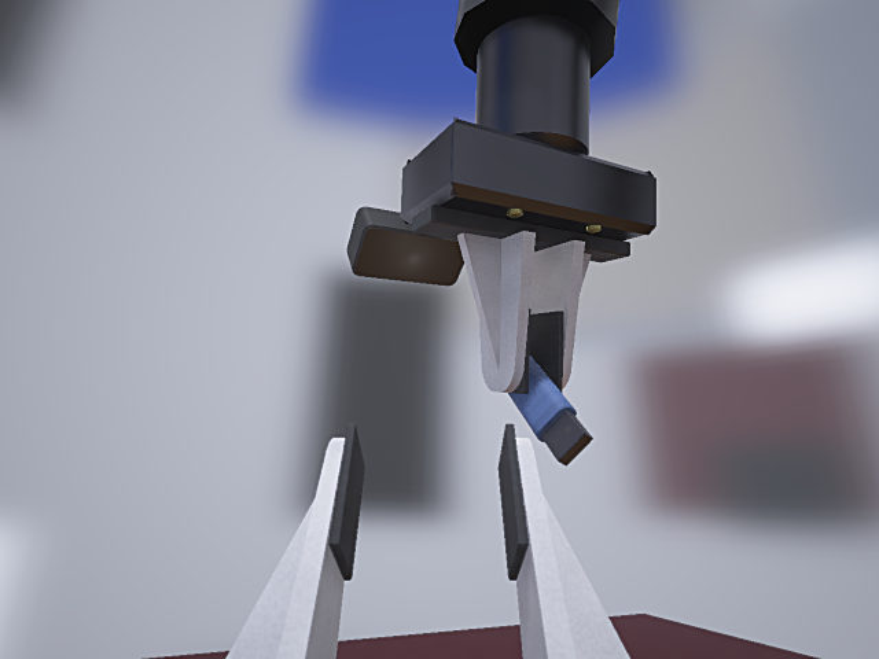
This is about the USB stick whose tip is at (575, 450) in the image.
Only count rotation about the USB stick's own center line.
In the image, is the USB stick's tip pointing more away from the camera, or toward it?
Toward
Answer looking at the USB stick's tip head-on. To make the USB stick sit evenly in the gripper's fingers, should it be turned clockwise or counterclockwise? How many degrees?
Counterclockwise, 25.7 degrees
